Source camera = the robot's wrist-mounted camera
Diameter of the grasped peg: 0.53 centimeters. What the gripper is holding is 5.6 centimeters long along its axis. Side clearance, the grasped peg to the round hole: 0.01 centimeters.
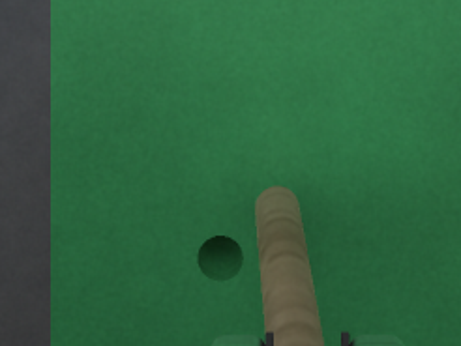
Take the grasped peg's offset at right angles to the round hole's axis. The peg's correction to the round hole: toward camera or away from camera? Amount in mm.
Away from camera, 7.5 mm.
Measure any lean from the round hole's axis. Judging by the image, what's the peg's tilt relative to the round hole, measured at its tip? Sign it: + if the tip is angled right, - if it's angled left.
-4.1°
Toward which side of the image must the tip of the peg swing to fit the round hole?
Right
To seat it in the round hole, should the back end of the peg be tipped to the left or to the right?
left
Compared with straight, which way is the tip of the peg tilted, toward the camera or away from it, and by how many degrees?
Away from the camera, 3.6°
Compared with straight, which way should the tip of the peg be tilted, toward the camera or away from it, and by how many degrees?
Toward the camera, 3.6°
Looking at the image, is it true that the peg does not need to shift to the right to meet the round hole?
Yes
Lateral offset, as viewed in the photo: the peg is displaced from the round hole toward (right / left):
Right
